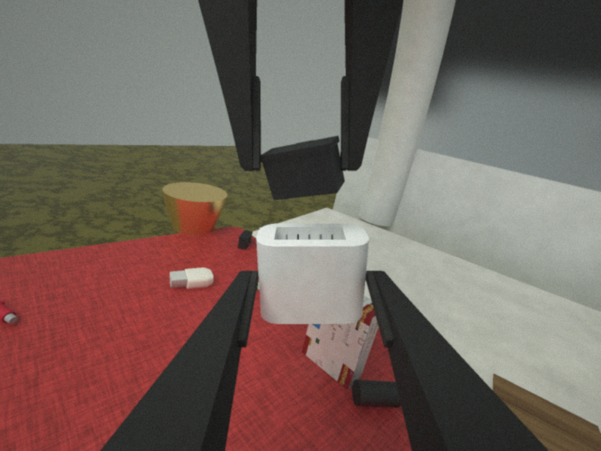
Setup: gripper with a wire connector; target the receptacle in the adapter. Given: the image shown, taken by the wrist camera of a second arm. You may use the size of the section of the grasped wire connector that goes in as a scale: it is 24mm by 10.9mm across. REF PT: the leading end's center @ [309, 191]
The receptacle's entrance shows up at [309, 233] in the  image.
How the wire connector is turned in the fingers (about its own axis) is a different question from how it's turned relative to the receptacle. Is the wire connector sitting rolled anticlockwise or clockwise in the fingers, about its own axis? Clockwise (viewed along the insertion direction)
clockwise

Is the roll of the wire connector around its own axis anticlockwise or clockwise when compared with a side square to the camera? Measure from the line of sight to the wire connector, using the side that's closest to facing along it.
clockwise

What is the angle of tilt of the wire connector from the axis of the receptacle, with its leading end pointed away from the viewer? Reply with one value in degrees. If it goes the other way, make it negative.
2.8

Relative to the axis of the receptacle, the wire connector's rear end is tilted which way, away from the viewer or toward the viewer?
toward

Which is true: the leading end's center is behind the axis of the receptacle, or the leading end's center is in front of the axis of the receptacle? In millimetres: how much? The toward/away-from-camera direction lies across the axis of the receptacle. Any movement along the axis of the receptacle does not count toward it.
behind, 4.6 mm

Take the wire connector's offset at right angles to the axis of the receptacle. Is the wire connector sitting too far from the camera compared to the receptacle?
Yes

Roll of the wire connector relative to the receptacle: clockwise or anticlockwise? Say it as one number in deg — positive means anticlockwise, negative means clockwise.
-20.6

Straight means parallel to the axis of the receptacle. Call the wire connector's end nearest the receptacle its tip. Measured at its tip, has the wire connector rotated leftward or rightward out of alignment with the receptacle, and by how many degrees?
Rightward, 13.9°
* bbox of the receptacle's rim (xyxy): [273, 226, 346, 239]
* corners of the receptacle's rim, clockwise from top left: [276, 226], [341, 226], [346, 239], [273, 239]
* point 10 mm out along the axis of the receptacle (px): [309, 206]
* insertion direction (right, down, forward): [0.00, 0.93, 0.37]
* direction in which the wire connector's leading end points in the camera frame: [0.24, 0.88, 0.40]
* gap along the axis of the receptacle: 14.2 mm
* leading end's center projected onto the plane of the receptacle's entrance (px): [308, 228]
